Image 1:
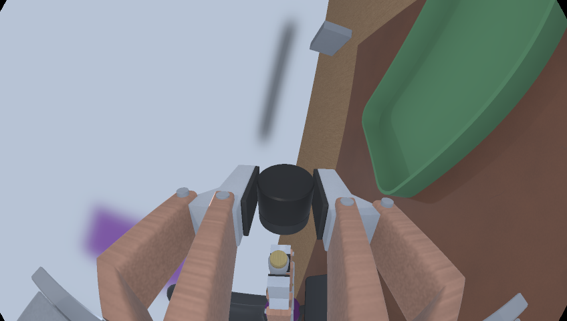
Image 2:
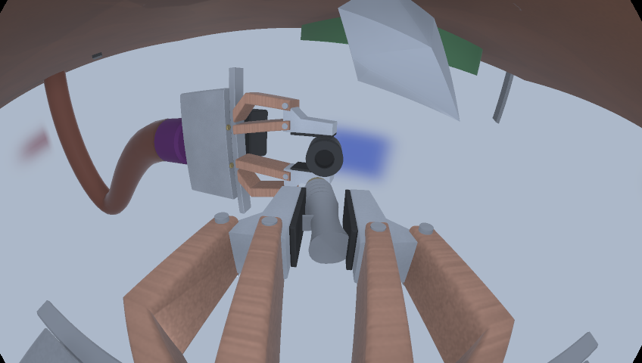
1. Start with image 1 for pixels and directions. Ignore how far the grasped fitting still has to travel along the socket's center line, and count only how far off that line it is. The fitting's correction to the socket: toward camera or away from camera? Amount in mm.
Away from camera, 2.7 mm.
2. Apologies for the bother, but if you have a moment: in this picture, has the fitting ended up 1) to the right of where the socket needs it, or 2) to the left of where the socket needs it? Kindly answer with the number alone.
2
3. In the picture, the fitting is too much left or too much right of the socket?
Too much left
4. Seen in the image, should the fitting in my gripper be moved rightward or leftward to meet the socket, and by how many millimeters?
Rightward, 2.1 mm
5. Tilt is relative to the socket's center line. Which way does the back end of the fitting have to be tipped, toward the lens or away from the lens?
Toward the lens
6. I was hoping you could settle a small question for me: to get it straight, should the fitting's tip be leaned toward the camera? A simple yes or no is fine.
No
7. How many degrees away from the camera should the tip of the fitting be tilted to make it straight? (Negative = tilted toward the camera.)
9°
